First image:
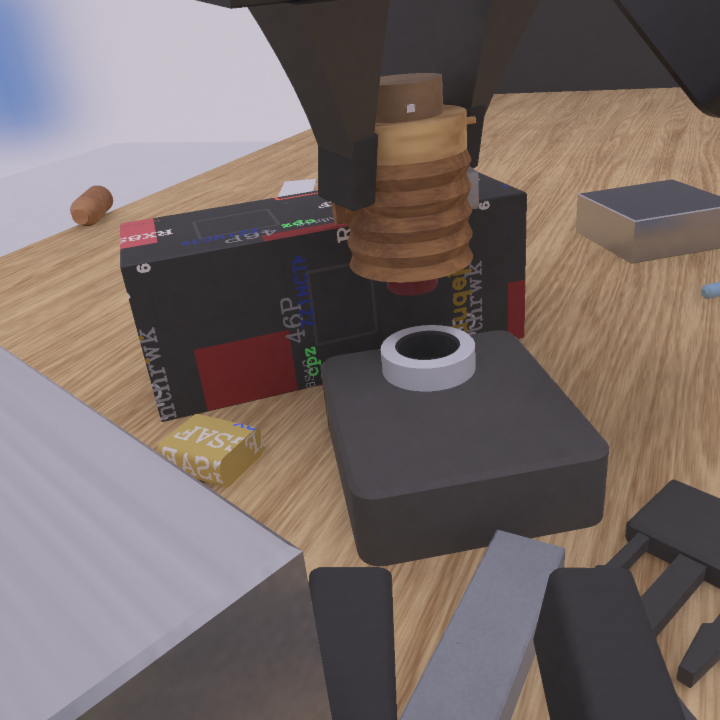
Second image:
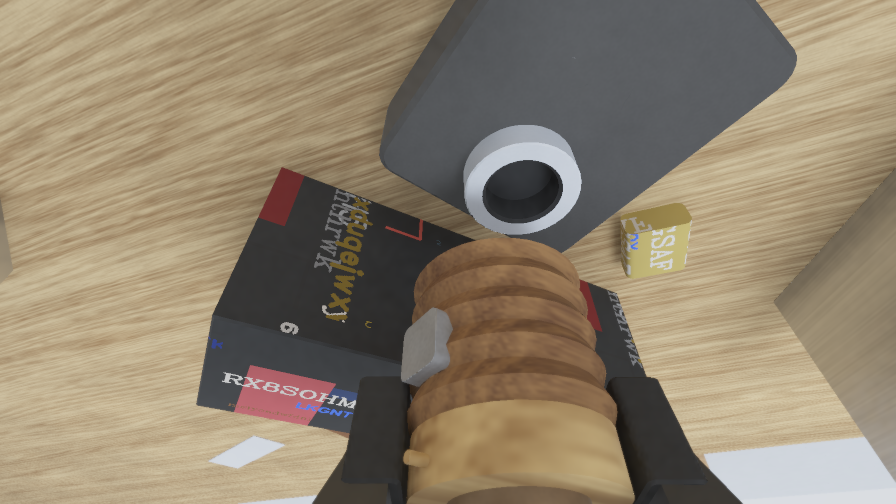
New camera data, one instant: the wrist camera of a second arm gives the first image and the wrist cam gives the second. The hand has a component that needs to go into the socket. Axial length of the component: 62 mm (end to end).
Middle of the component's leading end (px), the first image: (412, 286)
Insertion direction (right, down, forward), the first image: [0.09, 0.88, 0.46]
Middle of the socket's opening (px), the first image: (427, 344)
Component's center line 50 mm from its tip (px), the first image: (402, 123)
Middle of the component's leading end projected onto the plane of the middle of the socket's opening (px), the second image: (488, 228)
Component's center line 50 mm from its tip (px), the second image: (516, 491)
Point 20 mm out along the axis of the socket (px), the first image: (424, 284)
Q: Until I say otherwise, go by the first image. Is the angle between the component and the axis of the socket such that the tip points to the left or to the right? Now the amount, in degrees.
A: 0°
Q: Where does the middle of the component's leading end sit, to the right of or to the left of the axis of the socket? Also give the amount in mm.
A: Left, 4 mm
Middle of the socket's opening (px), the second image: (522, 194)
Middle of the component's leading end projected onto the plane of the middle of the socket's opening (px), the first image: (415, 326)
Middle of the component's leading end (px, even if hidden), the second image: (492, 267)
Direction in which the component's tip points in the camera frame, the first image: [0.09, 0.88, 0.46]
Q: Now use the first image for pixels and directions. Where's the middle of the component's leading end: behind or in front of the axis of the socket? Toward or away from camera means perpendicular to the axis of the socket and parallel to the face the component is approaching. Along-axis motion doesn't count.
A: Behind
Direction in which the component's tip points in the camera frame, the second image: [0.01, -0.72, 0.69]
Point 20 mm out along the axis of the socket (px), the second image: (533, 250)
